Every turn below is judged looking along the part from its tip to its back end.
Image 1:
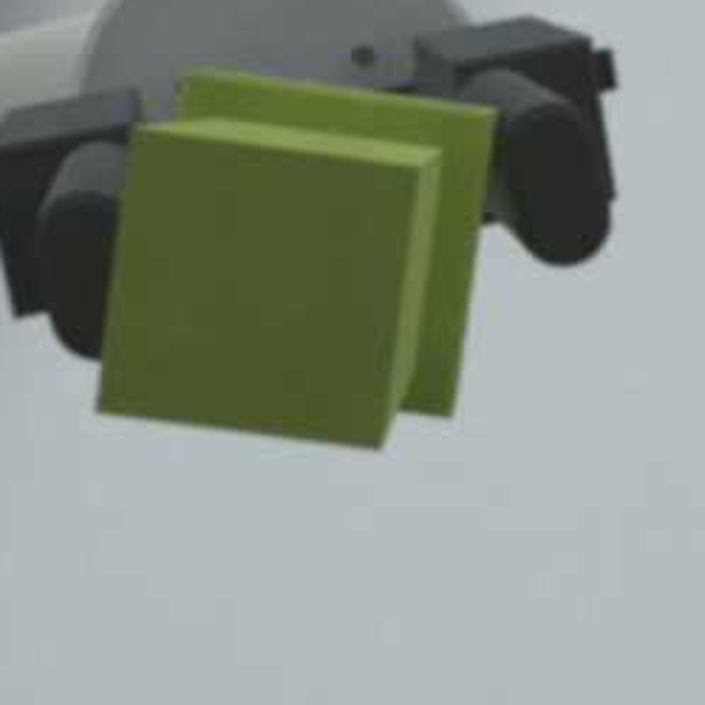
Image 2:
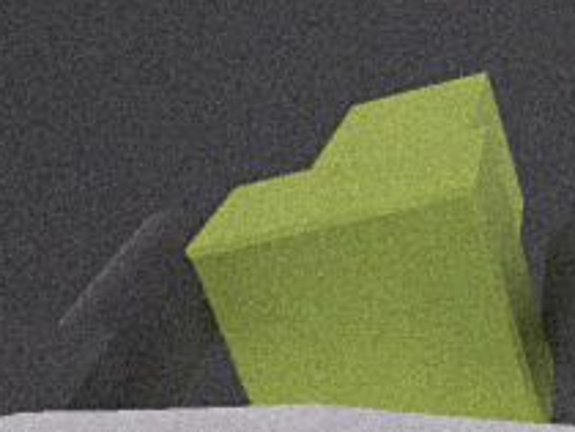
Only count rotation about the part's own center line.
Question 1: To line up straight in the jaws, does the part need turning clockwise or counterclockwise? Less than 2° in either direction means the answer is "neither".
Counterclockwise
